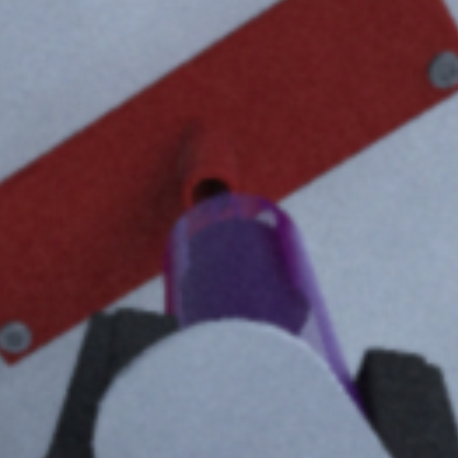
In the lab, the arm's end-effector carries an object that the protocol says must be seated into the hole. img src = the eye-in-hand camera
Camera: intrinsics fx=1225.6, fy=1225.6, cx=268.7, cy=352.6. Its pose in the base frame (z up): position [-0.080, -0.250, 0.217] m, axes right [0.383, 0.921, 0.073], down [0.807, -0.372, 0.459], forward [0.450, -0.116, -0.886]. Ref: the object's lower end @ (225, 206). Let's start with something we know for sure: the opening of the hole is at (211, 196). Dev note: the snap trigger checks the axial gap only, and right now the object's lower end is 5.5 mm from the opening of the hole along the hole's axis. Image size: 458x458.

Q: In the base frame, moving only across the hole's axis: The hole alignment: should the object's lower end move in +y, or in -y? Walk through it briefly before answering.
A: Move right ≈ -2.0 mm, along [0.31, 0.95, 0.00]
Move away from the camera ≈ 0.4 mm, along [0.95, -0.31, 0.00]
y: -2.0 × 0.95 + 0.4 × -0.31 = -2.0 mm
Answer: -y
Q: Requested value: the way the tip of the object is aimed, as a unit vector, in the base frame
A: [0.04, -0.03, -1.00]
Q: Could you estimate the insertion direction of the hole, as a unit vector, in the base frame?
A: [0.00, 0.00, -1.00]
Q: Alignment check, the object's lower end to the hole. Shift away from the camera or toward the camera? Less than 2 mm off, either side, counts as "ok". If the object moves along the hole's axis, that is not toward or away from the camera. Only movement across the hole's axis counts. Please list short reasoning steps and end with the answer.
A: Tip at (225, 206), hole at (211, 196)
Gap along the axis ≈ 5.5 mm
Pushed straight in, it lands at (223, 193)
Its miss has a component of 2.2 px toward the camera
Scale that way ≈ 6.11 px/mm
Offset = 2.2 / 6.11 = 0.4 mm
Answer: ok
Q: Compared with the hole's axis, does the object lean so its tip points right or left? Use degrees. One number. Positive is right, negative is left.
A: -1
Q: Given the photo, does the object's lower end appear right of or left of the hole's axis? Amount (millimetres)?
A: Right, 2.0 mm
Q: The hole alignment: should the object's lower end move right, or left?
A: Left
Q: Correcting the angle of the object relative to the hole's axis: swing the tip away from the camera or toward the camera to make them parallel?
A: Toward
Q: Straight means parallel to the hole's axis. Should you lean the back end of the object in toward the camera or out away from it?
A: away
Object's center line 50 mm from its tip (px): (249, 339)
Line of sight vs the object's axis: 18°
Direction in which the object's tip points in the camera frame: [-0.09, -0.41, 0.91]
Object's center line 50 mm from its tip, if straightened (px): (243, 359)
